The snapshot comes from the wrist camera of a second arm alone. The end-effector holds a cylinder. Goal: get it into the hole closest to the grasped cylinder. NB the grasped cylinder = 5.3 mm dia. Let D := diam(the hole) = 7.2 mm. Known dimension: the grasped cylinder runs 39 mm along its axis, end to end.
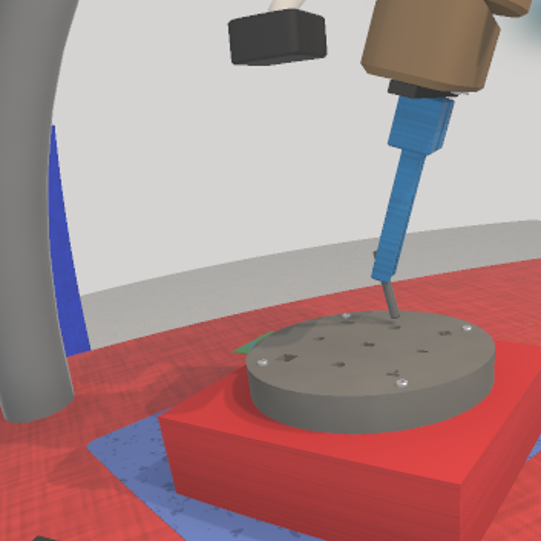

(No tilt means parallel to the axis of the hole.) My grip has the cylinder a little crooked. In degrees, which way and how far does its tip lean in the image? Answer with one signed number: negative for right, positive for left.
-13°
